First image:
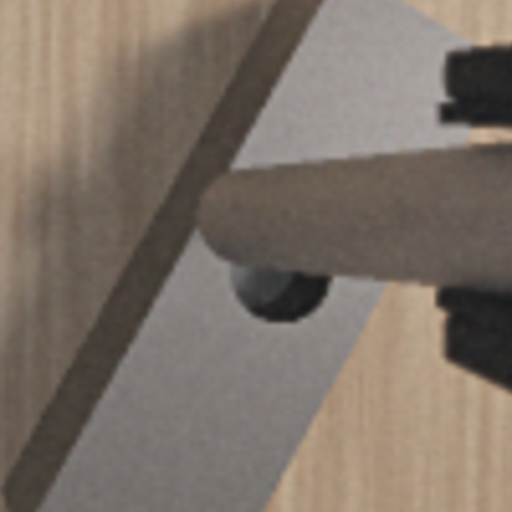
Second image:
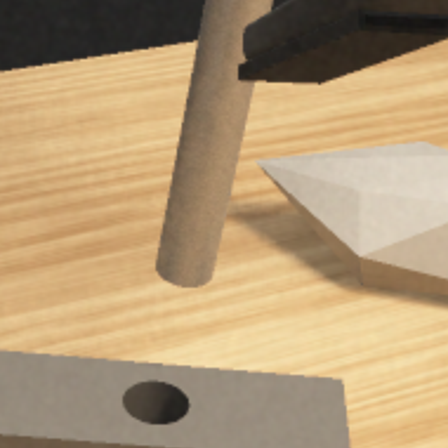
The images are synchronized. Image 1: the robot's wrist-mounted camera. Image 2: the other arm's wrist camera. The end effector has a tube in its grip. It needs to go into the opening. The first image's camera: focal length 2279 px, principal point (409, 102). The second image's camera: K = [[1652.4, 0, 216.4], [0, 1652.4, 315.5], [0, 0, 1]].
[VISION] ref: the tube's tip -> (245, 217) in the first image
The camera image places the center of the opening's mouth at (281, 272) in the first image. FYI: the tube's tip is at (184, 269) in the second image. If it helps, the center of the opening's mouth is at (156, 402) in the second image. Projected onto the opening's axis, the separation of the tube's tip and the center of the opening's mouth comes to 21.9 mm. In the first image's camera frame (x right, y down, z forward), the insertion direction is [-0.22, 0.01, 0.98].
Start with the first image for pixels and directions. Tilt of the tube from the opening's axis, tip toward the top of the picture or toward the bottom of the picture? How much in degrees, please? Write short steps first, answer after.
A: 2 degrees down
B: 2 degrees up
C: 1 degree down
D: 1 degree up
Tip at (245, 217)
50 mm back along its center line: (363, 217)
If it were straight, that would be at (335, 242)
The difference has a component of 24.8 px toward the top of the picture
At about 12.09 px/mm, that's 24.8 / 12.09 = 2.1 mm
Its back end leans asin(2.1 / 50) = 2° that way, so its tip points toward the bottom of the picture
Answer: A
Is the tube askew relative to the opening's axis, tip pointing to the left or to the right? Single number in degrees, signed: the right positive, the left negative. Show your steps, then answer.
Tip at (245, 217)
50 mm back along its center line: (363, 217)
If it were straight, that would be at (335, 242)
The difference has a component of 28.1 px to the right
At about 11.87 px/mm, that's 28.1 / 11.87 = 2.4 mm
Its back end leans asin(2.4 / 50) = 3° that way, so its tip points to the left
Answer: -3
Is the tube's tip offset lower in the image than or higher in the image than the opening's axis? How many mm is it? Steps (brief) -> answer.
Tip at (245, 217), opening at (281, 272)
Gap along the axis ≈ 21.9 mm
Pushed straight in, it lands at (217, 209)
Its miss has a component of 63.8 px toward the top of the picture
Scale that way ≈ 8.8 px/mm
Offset = 63.8 / 8.8 = 7.2 mm
Answer: Higher, 7.2 mm
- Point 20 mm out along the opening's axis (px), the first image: (312, 284)
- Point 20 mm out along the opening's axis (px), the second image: (167, 311)
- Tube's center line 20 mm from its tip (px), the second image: (203, 173)
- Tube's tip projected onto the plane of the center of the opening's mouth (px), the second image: (171, 367)
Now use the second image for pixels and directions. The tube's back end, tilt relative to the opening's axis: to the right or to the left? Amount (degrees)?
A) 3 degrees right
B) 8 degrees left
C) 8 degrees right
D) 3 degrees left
A
